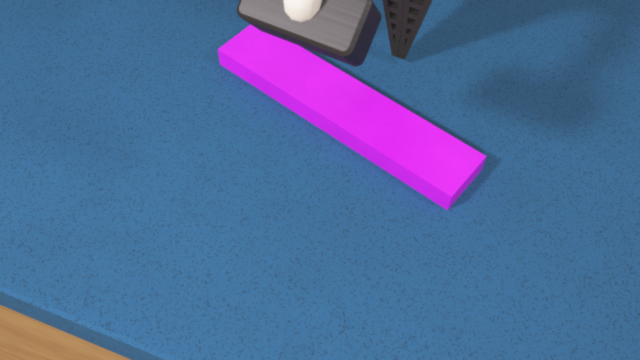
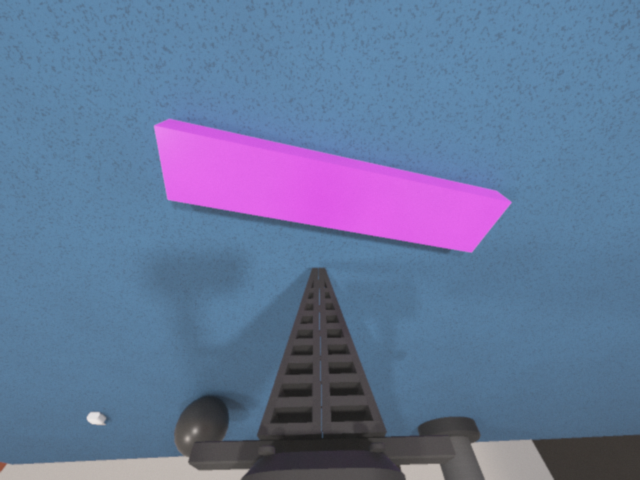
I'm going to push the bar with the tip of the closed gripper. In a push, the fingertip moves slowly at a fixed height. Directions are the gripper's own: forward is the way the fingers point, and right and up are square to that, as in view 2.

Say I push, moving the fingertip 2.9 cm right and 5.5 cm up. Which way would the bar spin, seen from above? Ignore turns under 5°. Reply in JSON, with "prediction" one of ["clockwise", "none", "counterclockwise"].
{"prediction": "counterclockwise"}
